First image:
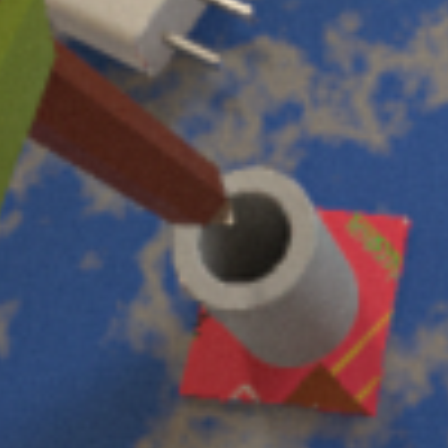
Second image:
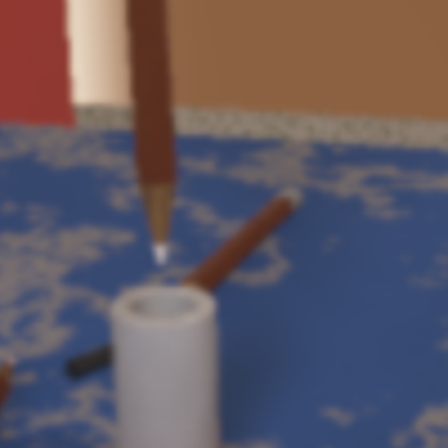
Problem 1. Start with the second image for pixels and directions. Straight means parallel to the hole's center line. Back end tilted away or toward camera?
away

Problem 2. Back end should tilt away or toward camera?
toward

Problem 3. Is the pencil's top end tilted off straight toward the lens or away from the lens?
Away from the lens, 5 degrees.
